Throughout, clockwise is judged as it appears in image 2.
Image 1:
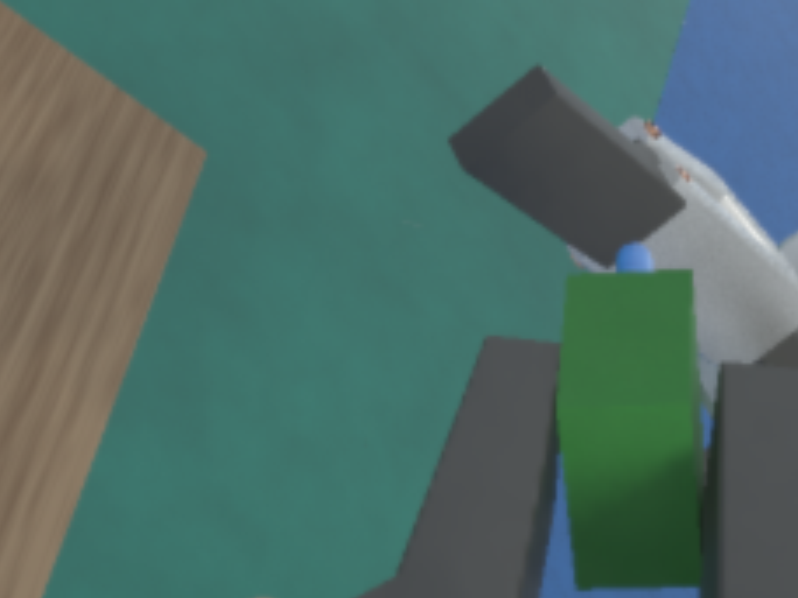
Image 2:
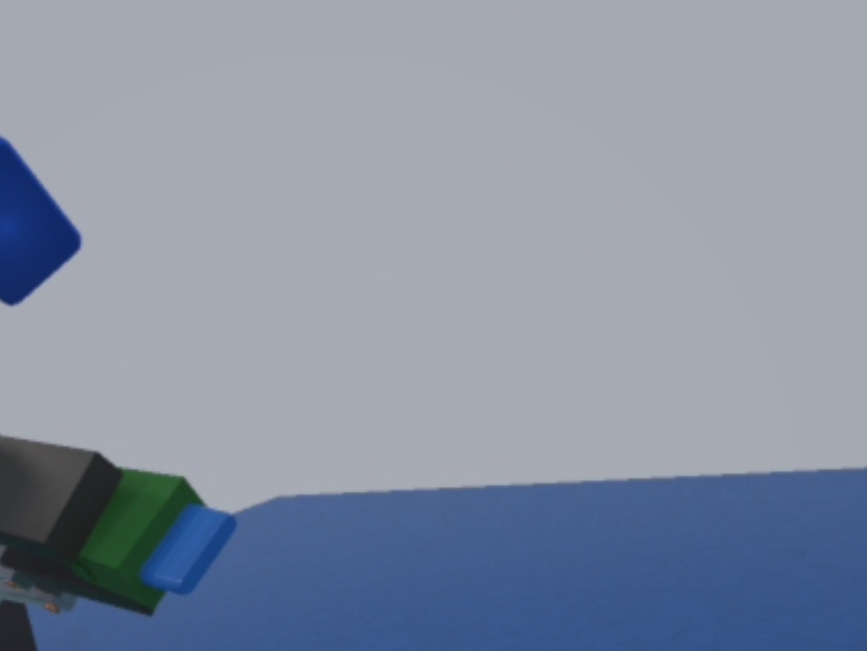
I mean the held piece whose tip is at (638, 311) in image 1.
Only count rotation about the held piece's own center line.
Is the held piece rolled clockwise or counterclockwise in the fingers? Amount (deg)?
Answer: 9 deg clockwise

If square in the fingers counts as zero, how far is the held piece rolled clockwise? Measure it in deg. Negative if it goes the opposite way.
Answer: 9

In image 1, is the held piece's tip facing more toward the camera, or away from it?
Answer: Away
